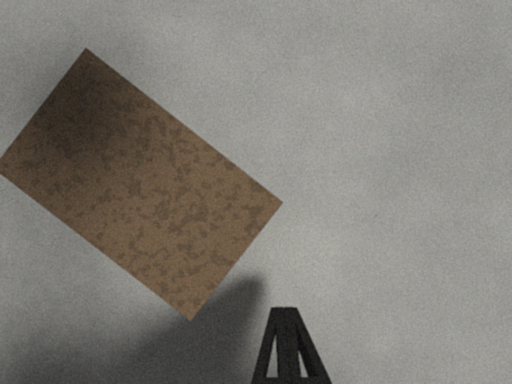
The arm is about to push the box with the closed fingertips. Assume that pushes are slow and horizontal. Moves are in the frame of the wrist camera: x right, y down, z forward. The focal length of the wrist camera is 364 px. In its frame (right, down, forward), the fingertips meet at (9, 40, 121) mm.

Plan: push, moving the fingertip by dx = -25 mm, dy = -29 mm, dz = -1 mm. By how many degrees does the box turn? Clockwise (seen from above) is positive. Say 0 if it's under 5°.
0

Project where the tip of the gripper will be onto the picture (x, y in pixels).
(206, 226)
